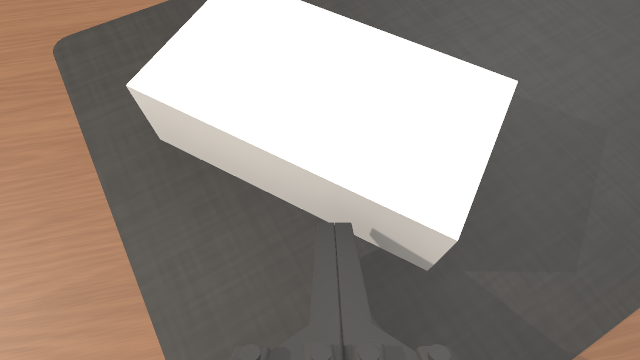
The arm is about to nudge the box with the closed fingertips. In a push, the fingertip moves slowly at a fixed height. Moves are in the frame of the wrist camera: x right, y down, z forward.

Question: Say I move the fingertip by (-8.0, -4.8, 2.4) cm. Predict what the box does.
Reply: It slides along with almost no turn.
